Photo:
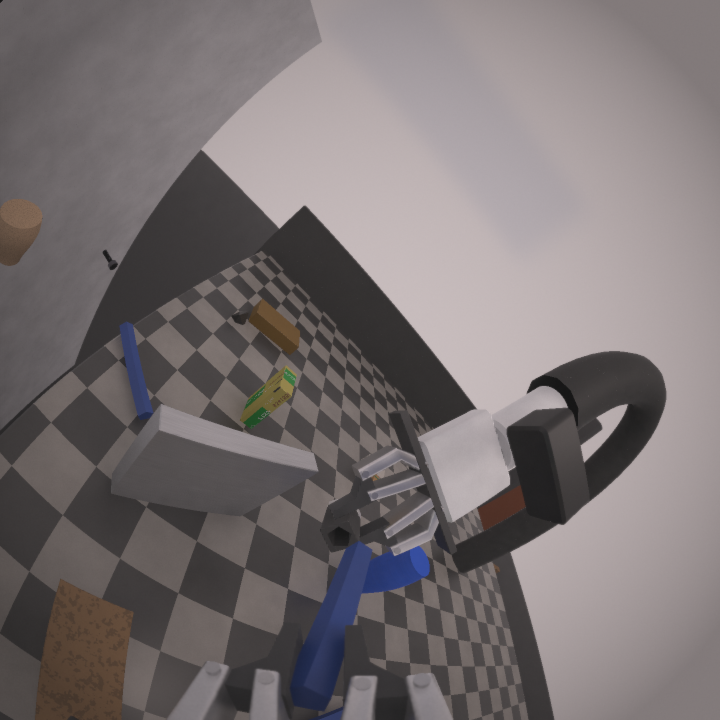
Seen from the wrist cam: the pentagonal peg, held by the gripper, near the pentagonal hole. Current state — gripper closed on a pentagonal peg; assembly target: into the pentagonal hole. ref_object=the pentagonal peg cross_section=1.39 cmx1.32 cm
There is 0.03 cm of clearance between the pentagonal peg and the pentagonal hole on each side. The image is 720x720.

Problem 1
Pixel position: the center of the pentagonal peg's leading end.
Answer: (359, 552)
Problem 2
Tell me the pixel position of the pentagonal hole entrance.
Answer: (339, 537)
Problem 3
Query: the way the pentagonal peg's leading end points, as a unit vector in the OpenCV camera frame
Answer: [0.14, 0.05, 0.99]
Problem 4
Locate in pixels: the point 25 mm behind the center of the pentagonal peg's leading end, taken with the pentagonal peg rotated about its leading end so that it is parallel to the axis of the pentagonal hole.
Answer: (357, 580)
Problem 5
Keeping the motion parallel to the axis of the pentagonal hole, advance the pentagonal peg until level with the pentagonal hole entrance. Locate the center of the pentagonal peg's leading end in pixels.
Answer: (360, 530)
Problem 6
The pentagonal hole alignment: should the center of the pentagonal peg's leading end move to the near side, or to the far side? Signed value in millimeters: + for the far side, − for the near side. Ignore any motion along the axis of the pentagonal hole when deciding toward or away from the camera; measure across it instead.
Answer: 6.2
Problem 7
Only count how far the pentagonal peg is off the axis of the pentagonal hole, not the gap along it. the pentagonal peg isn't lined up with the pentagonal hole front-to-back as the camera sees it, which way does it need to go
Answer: back, away from the camera
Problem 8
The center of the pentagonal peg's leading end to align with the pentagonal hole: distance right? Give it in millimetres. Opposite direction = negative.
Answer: -11.7
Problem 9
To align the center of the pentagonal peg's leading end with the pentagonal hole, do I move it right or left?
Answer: left
